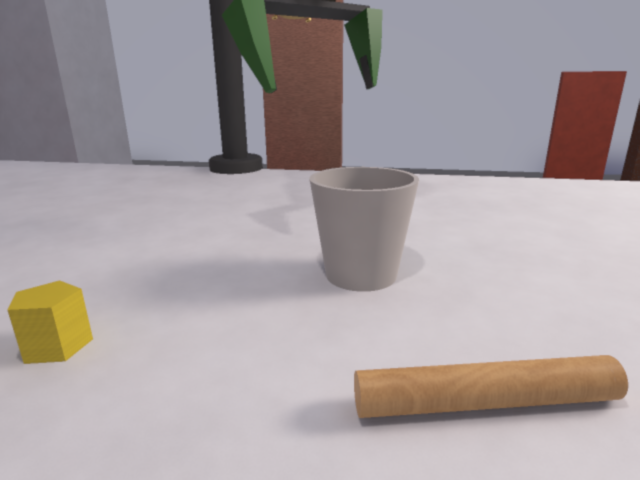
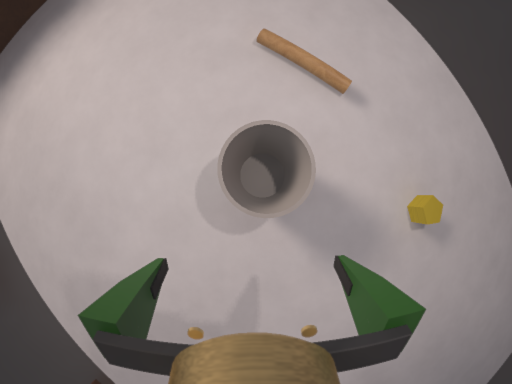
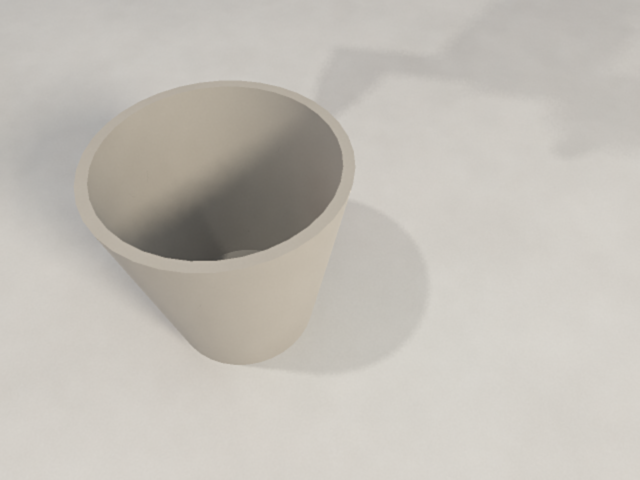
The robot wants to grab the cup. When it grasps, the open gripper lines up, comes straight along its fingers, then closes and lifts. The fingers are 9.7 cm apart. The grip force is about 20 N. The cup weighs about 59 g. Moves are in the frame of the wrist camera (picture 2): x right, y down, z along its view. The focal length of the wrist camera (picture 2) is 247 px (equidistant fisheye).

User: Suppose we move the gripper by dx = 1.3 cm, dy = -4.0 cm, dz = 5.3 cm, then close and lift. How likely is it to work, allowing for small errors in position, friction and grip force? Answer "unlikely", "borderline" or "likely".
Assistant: unlikely
